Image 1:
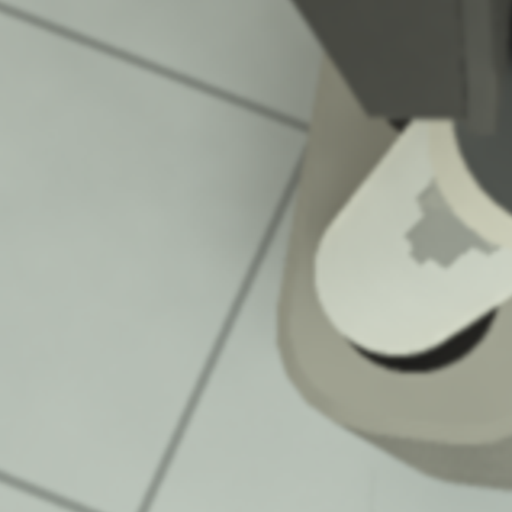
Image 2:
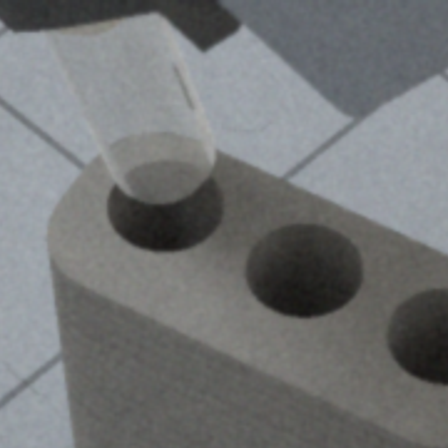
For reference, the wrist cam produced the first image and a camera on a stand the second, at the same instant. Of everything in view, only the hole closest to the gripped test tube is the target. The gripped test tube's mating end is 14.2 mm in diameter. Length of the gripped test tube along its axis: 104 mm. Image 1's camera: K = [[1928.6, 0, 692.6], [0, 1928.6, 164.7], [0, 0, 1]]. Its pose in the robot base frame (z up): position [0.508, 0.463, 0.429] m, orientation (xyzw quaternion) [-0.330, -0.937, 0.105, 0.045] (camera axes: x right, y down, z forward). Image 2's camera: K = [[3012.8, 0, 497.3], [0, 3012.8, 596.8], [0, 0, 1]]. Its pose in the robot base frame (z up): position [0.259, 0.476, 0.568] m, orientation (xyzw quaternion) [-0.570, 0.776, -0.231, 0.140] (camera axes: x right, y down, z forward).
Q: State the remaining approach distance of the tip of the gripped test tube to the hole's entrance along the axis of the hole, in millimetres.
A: 9.4 mm
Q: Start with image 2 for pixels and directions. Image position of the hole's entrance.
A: (165,206)
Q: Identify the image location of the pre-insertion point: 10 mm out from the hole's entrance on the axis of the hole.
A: (162,157)
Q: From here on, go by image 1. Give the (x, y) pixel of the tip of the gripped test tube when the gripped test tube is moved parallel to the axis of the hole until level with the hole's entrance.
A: (408,292)
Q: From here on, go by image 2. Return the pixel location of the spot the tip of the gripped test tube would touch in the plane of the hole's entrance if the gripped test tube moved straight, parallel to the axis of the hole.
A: (166,201)
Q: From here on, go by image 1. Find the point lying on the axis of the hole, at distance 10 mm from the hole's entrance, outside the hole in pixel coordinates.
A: (402,271)
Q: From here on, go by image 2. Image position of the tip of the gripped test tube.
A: (162,155)
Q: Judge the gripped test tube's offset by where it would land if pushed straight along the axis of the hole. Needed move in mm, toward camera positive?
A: 0.7 mm
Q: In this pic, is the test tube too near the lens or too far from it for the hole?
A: Too far
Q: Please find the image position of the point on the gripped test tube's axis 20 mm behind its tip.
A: (134,92)
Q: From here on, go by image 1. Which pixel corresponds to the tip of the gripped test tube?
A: (394,275)
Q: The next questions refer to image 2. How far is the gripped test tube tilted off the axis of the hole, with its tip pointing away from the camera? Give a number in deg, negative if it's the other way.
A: 16
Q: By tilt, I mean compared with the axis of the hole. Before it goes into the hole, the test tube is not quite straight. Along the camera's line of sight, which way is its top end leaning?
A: Toward the camera
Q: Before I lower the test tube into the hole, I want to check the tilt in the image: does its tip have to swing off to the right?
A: No
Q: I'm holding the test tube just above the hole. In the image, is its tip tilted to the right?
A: Yes
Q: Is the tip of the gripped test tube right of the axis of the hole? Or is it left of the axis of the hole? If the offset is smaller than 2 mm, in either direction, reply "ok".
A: ok
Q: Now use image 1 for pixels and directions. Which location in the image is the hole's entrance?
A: (416,290)
